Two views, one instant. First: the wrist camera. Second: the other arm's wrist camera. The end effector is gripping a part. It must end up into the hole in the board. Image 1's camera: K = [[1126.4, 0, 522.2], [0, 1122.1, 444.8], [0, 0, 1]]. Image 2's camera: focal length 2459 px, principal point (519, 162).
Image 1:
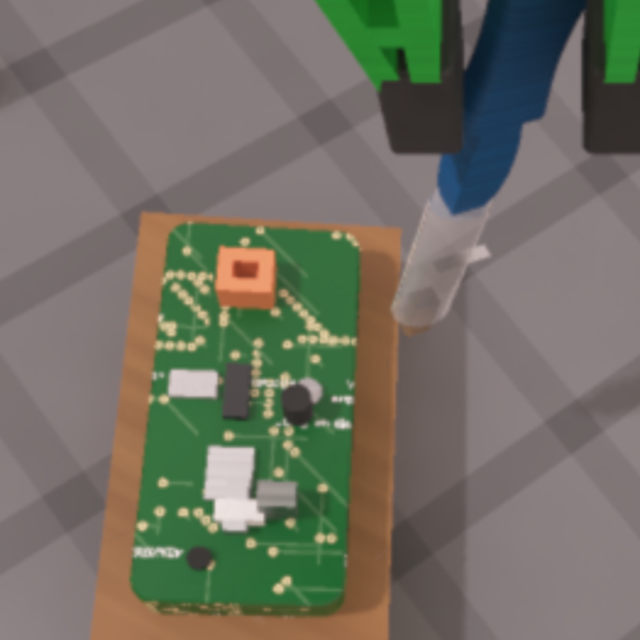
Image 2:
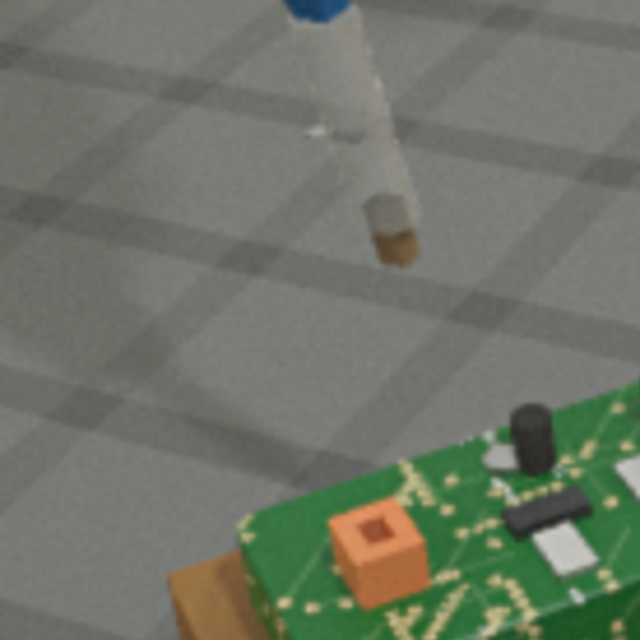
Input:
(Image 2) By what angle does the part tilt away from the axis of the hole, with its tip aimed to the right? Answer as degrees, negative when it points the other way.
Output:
8

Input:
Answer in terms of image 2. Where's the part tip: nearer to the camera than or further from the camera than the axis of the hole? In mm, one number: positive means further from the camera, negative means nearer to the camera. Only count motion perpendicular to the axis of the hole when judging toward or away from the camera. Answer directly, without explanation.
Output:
33.7

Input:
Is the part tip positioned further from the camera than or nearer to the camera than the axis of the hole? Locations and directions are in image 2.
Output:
further

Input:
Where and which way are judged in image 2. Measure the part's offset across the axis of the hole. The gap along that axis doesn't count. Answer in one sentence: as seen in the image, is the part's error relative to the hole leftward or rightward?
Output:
Its error is rightward.

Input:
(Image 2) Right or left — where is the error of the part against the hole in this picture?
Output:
Right

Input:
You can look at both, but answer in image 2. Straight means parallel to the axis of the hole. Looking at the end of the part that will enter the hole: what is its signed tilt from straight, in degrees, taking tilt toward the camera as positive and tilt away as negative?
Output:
7°

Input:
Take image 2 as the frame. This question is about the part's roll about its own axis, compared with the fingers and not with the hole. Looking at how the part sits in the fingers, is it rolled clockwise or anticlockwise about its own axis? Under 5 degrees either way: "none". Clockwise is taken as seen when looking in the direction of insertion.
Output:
anticlockwise

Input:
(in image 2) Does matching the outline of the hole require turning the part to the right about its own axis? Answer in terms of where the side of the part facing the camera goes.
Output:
no
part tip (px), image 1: (413, 325)
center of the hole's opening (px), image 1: (245, 269)
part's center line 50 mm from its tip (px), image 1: (489, 128)
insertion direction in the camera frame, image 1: [-0.13, 0.33, 0.94]
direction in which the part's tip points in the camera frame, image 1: [-0.28, 0.42, 0.86]
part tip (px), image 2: (401, 260)
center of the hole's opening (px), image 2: (375, 530)
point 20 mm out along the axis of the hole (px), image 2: (353, 394)
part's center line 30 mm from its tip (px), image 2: (334, 50)
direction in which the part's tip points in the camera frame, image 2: [0.26, 0.88, 0.41]
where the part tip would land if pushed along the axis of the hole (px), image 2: (416, 361)
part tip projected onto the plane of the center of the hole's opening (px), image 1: (409, 363)

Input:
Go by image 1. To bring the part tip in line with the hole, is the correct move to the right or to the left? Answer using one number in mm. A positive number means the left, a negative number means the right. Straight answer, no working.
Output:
28.2

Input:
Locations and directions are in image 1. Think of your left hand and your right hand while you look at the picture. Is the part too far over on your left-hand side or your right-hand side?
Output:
It's too far over on the right-hand side.
